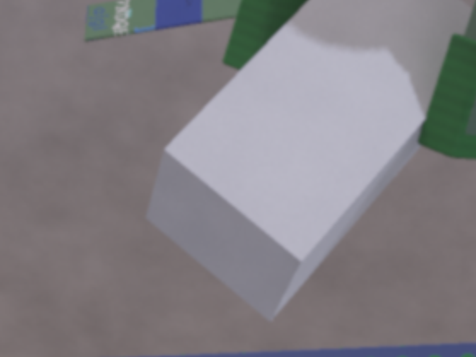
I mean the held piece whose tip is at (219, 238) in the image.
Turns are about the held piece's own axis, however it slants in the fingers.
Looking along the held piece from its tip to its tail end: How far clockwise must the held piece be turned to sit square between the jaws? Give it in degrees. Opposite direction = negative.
-29
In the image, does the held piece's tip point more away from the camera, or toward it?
Toward
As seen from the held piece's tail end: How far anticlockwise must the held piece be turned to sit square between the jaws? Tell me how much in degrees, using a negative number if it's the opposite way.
-29
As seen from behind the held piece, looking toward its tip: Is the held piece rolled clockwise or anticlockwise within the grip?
Anticlockwise
